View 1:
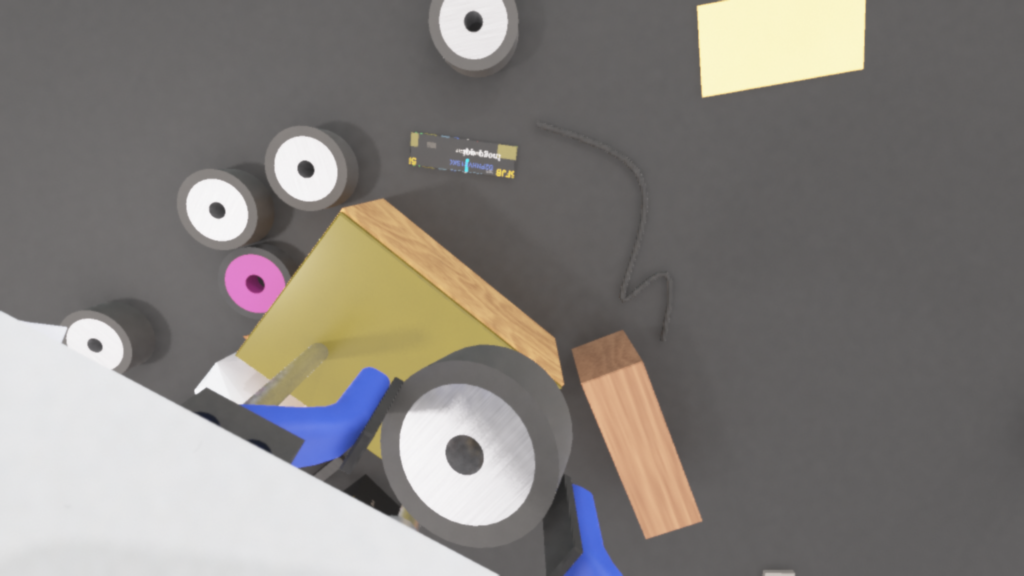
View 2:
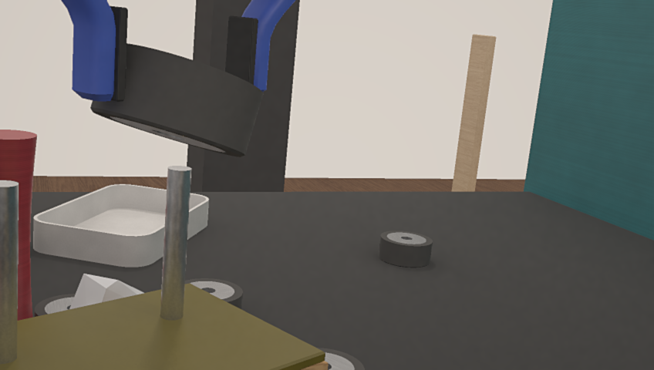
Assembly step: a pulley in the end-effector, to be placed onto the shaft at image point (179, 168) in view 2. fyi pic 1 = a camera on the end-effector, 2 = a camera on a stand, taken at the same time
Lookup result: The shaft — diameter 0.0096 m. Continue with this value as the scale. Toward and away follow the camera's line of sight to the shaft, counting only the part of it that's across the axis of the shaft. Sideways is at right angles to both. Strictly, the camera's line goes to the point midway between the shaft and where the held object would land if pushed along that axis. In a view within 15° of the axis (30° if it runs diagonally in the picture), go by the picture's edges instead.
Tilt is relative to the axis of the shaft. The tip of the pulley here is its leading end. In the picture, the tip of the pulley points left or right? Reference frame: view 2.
left
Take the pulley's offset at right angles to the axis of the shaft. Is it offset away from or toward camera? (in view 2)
Toward
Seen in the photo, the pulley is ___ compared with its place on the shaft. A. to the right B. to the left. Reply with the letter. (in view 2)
B
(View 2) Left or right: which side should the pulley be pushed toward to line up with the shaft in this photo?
right
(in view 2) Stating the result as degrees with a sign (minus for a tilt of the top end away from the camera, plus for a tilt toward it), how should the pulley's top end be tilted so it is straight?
+13°
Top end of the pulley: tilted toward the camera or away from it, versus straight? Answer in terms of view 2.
Away
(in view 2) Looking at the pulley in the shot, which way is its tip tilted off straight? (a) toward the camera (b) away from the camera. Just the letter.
a
